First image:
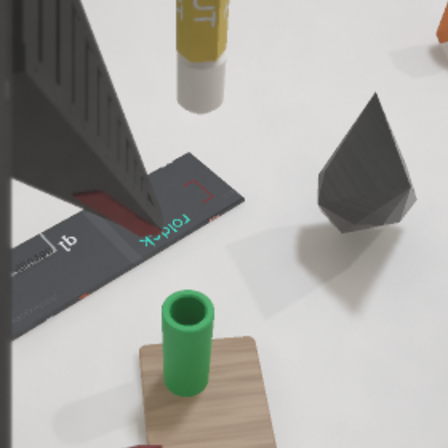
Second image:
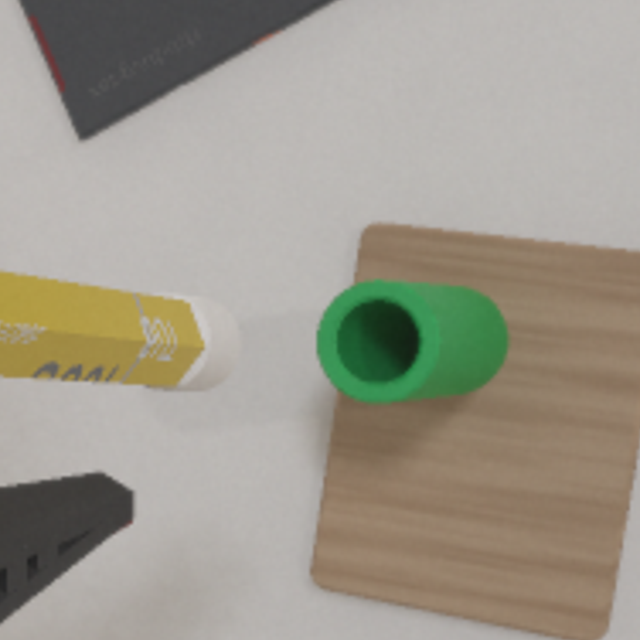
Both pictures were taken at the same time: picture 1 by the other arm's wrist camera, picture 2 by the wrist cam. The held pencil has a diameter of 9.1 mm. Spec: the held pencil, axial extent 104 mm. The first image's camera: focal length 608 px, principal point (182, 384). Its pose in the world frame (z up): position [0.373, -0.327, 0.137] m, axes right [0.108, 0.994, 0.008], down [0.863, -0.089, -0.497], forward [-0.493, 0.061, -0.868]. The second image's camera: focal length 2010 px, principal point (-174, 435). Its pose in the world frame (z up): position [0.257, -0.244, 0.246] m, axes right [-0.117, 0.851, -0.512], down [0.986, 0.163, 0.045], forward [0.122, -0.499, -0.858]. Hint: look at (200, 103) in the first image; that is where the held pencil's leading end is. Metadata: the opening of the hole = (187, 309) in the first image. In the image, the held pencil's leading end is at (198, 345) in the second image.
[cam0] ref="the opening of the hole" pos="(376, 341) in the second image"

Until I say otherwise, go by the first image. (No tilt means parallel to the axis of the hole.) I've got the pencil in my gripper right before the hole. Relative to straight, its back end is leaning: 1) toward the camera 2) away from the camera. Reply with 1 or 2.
2

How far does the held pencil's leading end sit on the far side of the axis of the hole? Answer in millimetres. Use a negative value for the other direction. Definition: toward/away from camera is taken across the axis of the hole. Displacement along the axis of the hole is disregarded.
0
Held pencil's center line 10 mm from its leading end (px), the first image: (201, 52)
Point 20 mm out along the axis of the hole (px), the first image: (189, 263)
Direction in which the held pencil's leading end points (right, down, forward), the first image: [0.00, 0.53, 0.84]
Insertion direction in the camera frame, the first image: [-0.01, 0.50, 0.87]
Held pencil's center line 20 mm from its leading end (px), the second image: (118, 336)
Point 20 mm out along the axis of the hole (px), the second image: (328, 342)
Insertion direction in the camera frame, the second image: [0.51, -0.05, 0.86]
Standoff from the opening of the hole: 66 mm
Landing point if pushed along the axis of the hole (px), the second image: (387, 341)
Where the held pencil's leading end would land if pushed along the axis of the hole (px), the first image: (192, 308)

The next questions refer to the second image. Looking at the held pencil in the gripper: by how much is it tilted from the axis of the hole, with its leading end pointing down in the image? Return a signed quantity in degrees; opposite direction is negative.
3
